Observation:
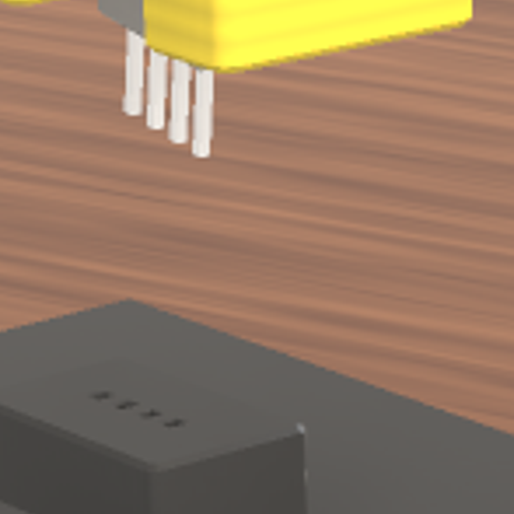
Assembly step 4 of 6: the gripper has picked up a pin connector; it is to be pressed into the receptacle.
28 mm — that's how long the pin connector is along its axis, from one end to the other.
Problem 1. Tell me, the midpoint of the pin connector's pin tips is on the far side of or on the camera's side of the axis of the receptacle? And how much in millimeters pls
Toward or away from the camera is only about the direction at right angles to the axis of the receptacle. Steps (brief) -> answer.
Bottom at [166, 133], receptacle at [136, 409]
Gap along the axis ≈ 17.1 mm
Pushed straight in, it lands at [177, 396]
Its miss has a component of 10.4 px away from the camera
Scale that way ≈ 4.9 px/mm
Offset = 10.4 / 4.9 = 2.1 mm
So: far side, 2.1 mm
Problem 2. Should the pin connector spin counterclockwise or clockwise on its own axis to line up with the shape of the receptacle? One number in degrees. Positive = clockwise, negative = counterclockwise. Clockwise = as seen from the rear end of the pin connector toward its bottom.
-3
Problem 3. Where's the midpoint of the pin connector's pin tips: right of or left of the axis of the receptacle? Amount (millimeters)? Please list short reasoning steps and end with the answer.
Bottom at [166, 133], receptacle at [136, 409]
Gap along the axis ≈ 17.1 mm
Pushed straight in, it lands at [177, 396]
Its miss has a component of 41.5 px right
Scale that way ≈ 16.03 px/mm
Offset = 41.5 / 16.03 = 2.6 mm
So: right, 2.6 mm
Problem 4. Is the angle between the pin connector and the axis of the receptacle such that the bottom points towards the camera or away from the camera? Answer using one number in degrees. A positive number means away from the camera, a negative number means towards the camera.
8
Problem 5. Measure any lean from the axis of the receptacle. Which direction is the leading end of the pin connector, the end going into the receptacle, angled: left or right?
left
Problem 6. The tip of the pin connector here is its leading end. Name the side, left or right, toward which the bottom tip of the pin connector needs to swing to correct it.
right
